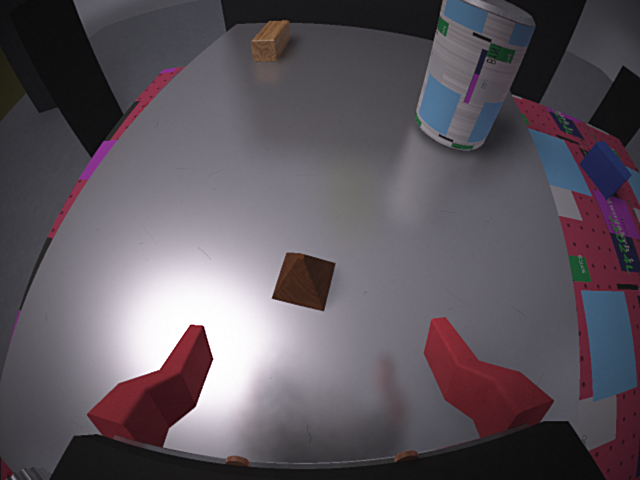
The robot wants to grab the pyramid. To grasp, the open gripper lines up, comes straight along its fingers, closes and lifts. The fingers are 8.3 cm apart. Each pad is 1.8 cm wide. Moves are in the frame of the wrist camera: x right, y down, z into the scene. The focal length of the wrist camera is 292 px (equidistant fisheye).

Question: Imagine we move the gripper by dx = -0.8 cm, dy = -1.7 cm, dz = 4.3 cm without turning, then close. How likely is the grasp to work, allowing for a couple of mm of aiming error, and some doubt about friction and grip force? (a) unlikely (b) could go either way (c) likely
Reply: a

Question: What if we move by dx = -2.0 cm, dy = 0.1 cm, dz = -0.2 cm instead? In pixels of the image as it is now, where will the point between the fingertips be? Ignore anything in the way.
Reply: (264, 348)

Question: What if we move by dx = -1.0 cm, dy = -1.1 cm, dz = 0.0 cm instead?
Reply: (291, 317)
